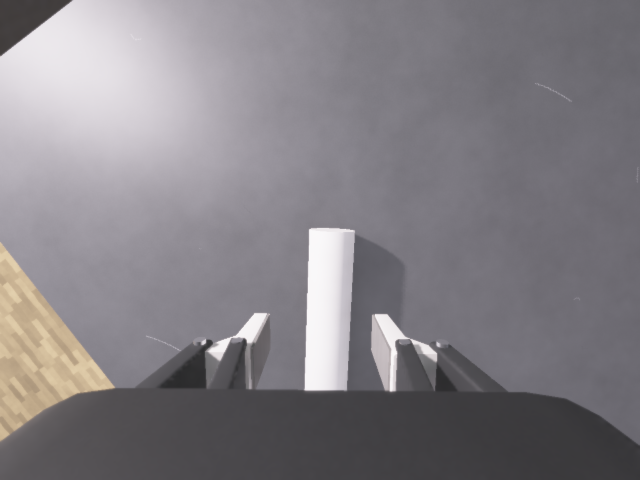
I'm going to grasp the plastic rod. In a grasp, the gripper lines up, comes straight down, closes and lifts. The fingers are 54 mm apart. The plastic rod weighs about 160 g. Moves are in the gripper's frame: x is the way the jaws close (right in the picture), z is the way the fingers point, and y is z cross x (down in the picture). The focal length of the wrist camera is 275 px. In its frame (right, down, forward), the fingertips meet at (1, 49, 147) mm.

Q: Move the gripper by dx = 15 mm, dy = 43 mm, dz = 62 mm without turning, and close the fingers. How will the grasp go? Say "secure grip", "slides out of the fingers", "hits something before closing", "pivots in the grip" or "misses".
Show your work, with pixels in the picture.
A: Open fingertips: (305, 348) and (374, 349)
Their height above the table: 31 mm
Way in: clear.
The fingers overlap it by 4 mm from their tips.
They meet a corner or a slope.
That's too steep for friction to hold.
Answer: slides out of the fingers

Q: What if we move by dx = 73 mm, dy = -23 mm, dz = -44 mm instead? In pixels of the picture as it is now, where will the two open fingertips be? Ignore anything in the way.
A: (447, 327) and (596, 329)

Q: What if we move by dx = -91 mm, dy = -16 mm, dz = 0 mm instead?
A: (97, 301) and (199, 302)

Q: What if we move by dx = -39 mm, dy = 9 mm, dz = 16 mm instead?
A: (210, 333) and (300, 334)

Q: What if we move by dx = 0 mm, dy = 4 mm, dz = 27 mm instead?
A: (278, 318) and (363, 318)

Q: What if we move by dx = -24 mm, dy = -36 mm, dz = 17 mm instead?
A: (233, 258) and (327, 259)

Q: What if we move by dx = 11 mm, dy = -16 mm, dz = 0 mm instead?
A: (291, 302) and (393, 303)

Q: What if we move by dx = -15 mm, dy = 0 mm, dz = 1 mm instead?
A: (242, 330) and (343, 331)

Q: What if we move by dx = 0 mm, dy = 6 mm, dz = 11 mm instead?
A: (274, 333) and (367, 334)
